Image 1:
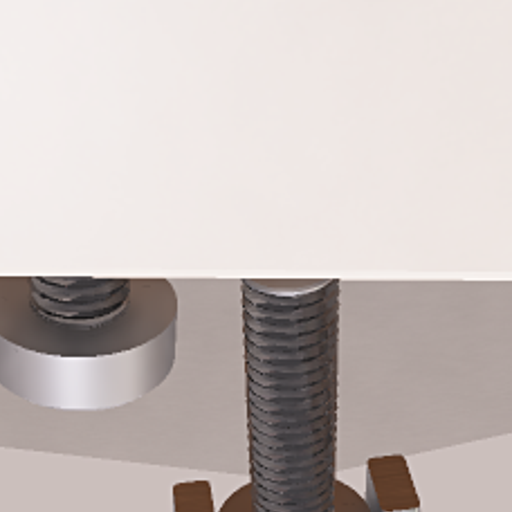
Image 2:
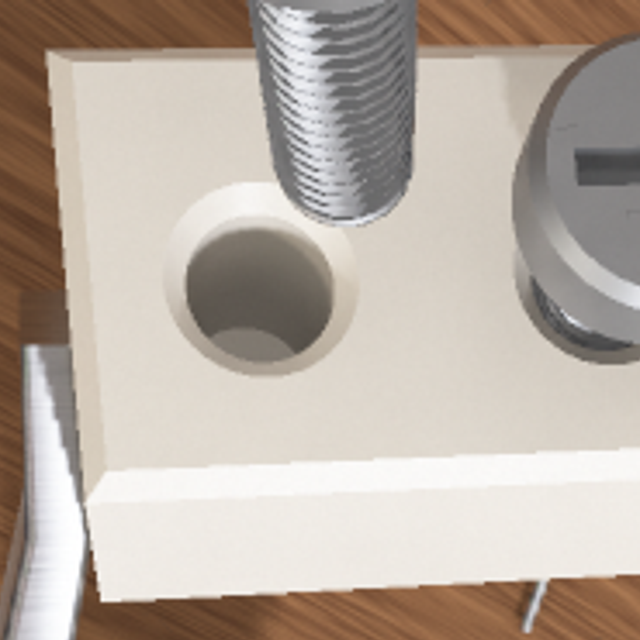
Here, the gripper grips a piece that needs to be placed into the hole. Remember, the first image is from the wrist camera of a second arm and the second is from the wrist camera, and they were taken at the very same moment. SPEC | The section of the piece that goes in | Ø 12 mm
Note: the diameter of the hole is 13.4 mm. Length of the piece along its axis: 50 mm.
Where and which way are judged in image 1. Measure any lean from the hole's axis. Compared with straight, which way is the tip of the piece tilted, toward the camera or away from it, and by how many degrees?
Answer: Toward the camera, 3°
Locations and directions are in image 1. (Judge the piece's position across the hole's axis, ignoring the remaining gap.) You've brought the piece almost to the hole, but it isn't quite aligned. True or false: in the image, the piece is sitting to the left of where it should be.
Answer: True
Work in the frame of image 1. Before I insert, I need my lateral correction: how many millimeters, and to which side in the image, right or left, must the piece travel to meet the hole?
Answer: 7.7 mm, right
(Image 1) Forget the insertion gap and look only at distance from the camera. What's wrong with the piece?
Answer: Too far from the camera.
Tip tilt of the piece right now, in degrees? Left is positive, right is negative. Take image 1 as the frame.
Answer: +7°
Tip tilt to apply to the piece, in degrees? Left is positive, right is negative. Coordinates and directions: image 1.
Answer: -7°
